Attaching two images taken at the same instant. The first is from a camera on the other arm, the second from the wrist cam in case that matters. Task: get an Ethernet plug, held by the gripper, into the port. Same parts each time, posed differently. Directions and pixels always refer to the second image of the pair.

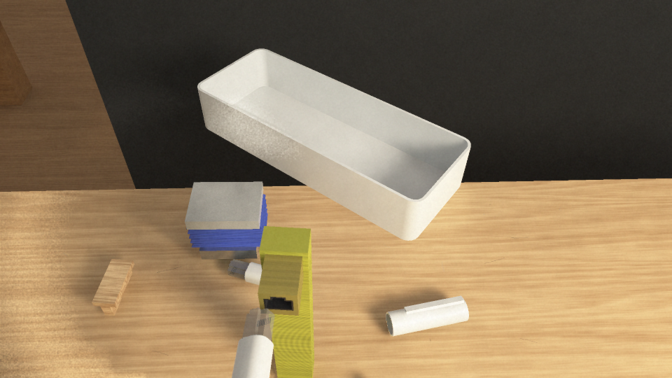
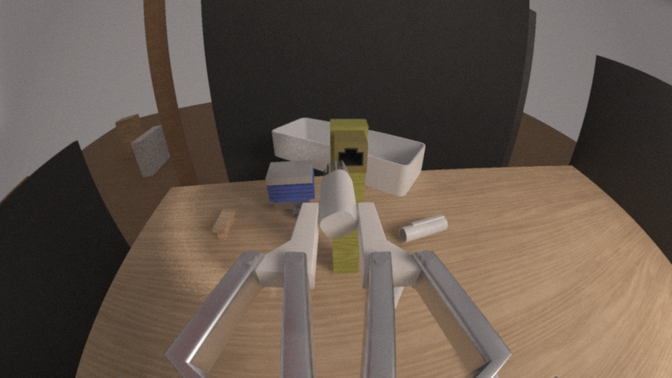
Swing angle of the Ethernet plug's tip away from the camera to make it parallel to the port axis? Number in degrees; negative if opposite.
-2
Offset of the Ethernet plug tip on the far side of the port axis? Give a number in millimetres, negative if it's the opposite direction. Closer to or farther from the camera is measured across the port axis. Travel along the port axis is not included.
4
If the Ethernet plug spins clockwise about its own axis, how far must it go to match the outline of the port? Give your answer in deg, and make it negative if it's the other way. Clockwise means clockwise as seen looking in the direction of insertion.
29
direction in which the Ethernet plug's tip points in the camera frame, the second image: [-0.02, -0.52, 0.86]

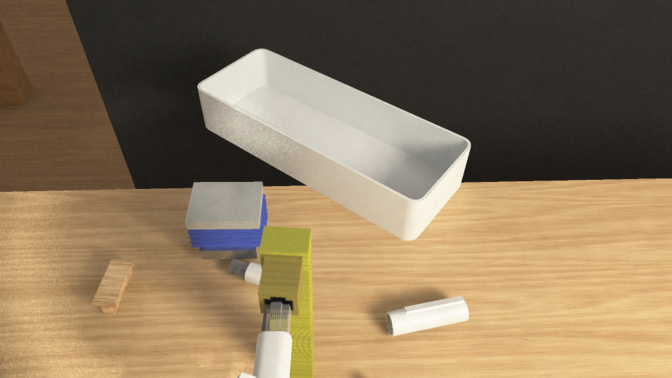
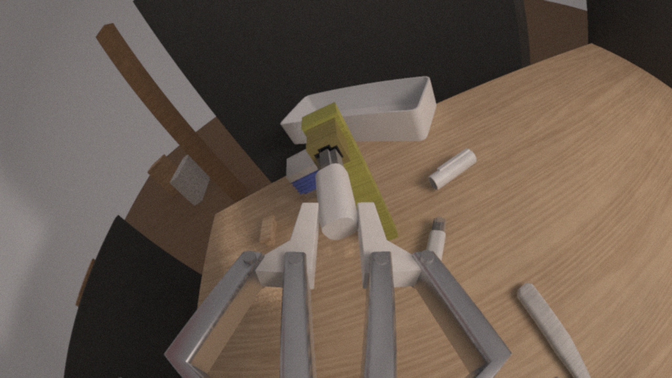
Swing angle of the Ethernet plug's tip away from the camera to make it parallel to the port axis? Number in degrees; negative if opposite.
-1
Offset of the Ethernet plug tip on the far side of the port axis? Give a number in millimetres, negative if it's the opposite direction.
0
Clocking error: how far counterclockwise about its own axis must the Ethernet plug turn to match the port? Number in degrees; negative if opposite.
-5
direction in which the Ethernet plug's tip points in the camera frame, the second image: [-0.11, -0.67, 0.73]

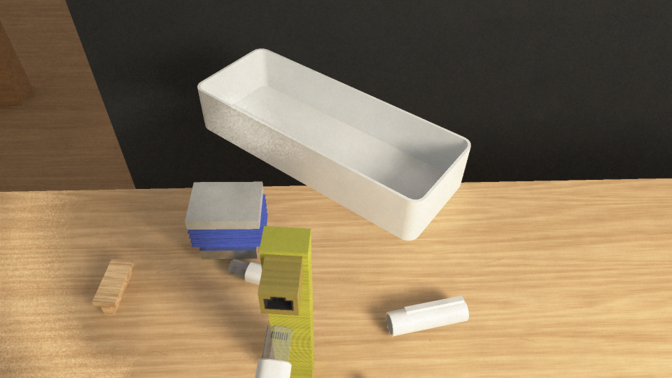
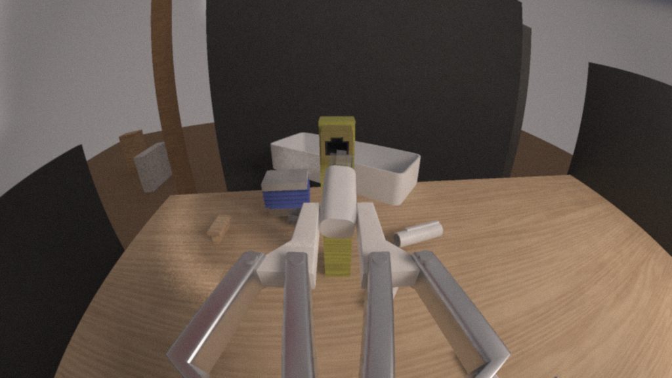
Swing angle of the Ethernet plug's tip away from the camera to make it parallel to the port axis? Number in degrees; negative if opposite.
13
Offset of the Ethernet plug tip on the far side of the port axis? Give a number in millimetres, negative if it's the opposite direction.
2
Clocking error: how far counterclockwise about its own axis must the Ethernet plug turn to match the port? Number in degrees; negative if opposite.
5
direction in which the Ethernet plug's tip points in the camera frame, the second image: [0.04, -0.66, 0.75]
